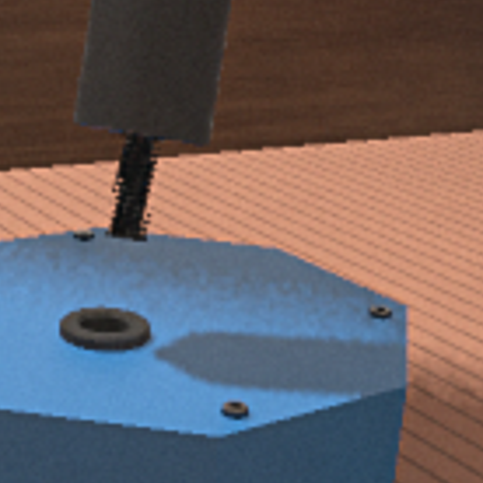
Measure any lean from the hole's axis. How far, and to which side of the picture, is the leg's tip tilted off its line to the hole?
6° to the left
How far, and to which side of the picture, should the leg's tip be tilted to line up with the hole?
6° to the right
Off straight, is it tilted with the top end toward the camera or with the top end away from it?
Top away
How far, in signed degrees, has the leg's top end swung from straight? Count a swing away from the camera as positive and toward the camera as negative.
+14°
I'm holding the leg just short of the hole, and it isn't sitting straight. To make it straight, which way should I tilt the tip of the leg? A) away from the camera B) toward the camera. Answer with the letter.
A
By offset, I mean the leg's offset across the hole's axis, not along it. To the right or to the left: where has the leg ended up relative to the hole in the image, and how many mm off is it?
To the right, 3 mm
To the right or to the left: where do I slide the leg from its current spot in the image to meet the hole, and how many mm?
To the left, 3 mm
